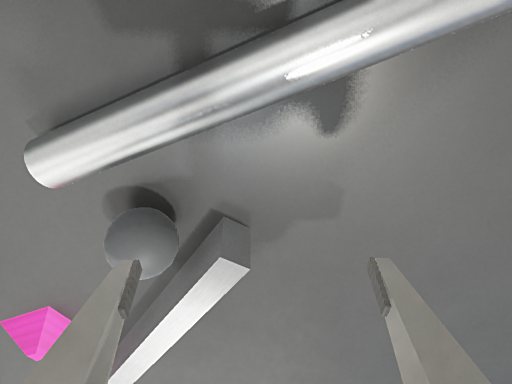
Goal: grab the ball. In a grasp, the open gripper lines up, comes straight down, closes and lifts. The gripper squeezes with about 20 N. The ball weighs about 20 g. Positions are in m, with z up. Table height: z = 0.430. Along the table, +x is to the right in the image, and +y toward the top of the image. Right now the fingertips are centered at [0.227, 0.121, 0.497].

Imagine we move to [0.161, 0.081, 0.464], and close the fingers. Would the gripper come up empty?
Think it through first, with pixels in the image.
Open fingertips: [48, 263] and [211, 261]
Their height above the table: 0.034 m
Way in: clear.
The fingers overlap it by 0.006 m from their tips.
They meet a corner or a slope.
That's too steep for friction to hold.
Answer: Yes
